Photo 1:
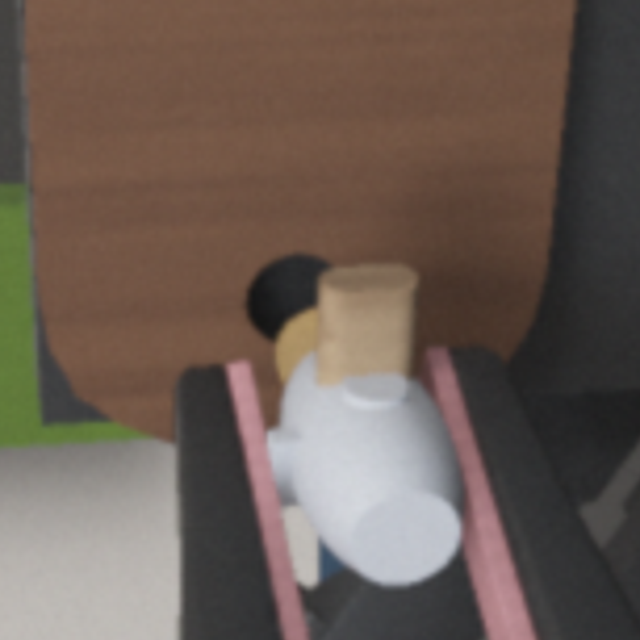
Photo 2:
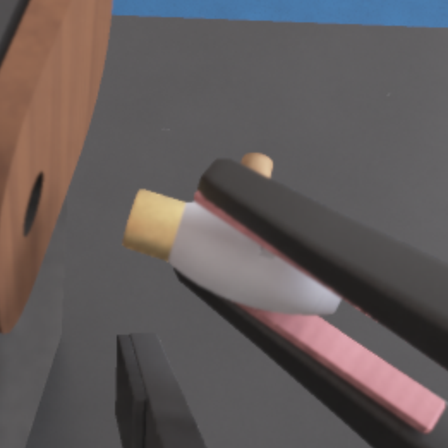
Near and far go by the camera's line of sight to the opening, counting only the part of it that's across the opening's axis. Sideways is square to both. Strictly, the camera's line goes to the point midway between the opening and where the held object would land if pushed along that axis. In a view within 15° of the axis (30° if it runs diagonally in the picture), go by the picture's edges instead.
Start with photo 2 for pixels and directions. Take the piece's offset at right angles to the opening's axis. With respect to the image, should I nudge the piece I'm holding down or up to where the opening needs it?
down
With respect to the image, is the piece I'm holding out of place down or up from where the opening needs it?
up
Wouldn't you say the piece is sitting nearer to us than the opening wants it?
No
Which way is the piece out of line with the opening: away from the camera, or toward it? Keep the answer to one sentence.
It is out of line away from the camera.
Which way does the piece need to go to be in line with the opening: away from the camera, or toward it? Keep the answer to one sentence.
It needs to go toward the camera.
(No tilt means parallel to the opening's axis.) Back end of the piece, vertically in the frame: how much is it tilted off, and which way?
3°, down
